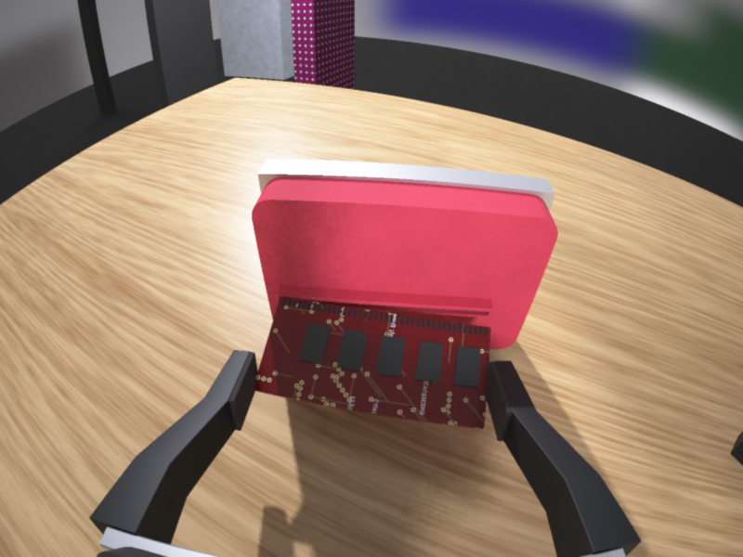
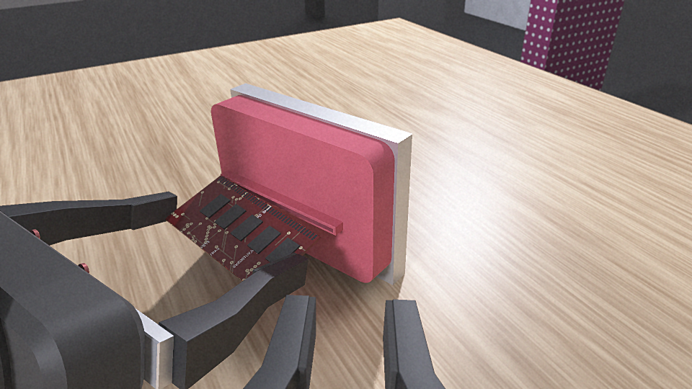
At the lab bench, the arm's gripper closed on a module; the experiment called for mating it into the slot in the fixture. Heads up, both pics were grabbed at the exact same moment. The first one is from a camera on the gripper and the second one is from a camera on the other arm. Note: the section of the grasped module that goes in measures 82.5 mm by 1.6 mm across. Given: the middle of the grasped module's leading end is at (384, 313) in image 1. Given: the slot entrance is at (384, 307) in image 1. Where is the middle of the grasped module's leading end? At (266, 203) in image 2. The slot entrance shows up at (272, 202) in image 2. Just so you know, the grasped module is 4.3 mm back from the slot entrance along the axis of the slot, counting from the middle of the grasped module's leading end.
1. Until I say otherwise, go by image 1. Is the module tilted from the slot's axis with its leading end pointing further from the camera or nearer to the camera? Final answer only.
Nearer
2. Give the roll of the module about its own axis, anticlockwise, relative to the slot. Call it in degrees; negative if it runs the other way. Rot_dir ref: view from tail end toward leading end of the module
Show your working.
Across its leading end, its midline runs from (285, 297) to (485, 327)
Matched to the slot, that would run from (285, 297) to (485, 327)
So it's rolled about 0°
So: 0
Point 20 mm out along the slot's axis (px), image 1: (381, 348)
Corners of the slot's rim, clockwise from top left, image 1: (283, 298), (486, 311), (484, 315), (284, 302)
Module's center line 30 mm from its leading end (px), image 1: (370, 388)
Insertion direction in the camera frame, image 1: [0.07, -0.68, 0.73]
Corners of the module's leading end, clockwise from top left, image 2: (222, 176), (317, 234), (318, 236), (223, 178)
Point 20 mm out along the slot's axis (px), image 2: (243, 220)
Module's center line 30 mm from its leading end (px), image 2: (222, 241)
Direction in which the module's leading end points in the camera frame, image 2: [0.67, -0.62, 0.42]
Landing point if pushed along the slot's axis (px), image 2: (272, 200)
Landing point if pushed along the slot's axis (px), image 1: (384, 305)
